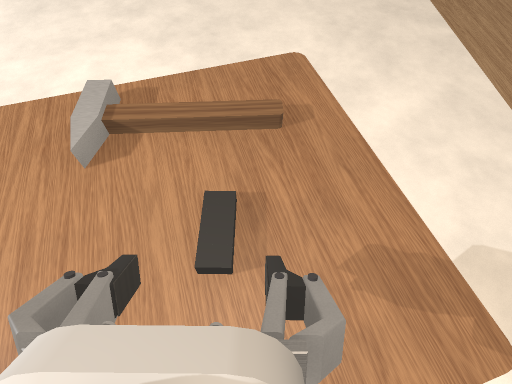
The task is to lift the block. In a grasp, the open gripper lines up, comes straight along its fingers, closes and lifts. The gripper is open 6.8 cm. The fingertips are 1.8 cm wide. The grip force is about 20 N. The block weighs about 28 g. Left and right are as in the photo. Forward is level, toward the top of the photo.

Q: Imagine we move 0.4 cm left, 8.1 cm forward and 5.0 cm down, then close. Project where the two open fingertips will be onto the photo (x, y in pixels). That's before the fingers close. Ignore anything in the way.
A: (176, 194) and (257, 195)

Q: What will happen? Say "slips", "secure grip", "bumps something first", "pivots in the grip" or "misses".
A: misses
